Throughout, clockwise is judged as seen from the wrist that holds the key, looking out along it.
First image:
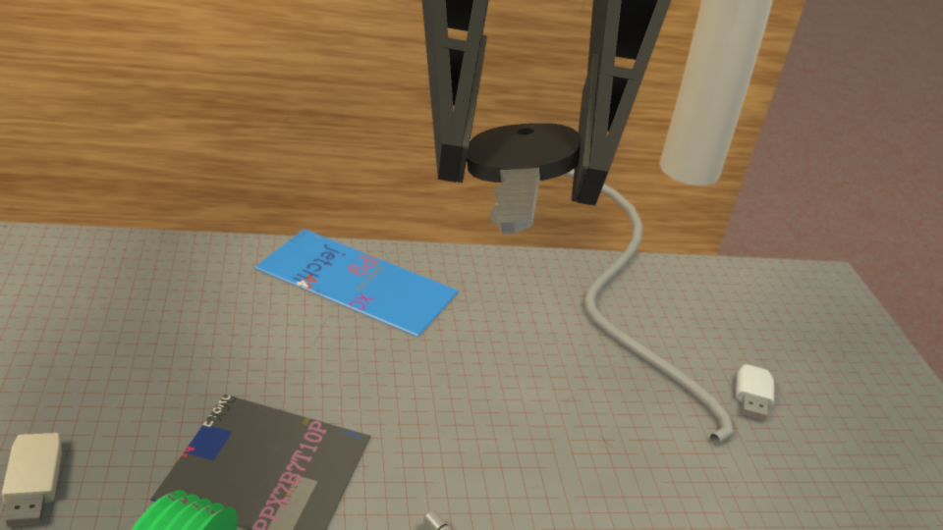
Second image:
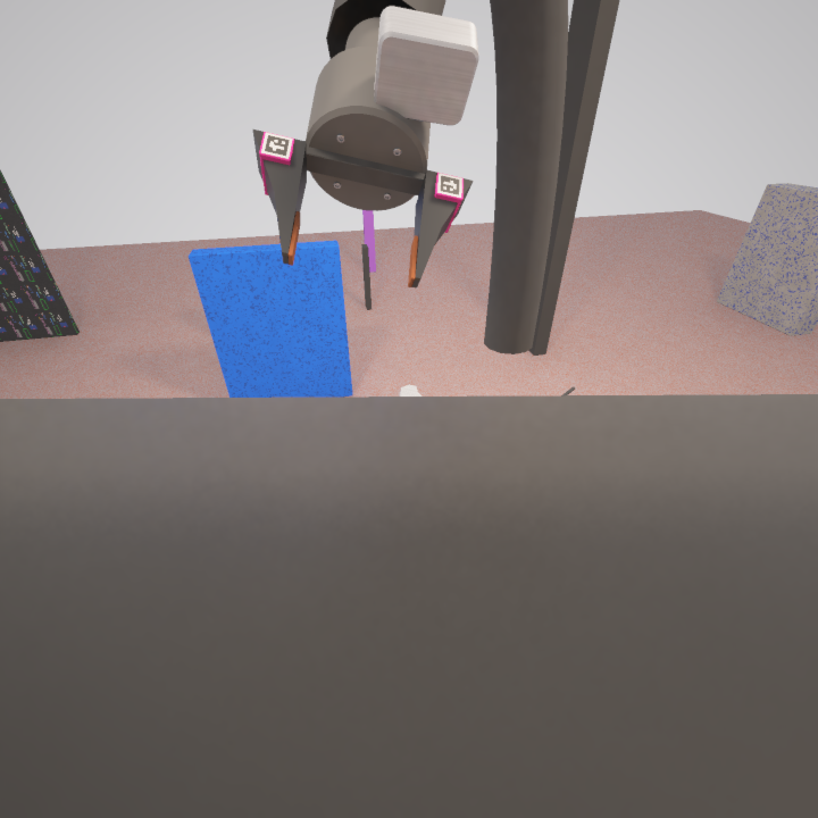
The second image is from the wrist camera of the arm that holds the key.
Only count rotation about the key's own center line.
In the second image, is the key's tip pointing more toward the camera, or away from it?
Away

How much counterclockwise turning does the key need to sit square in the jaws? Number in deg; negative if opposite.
14.9
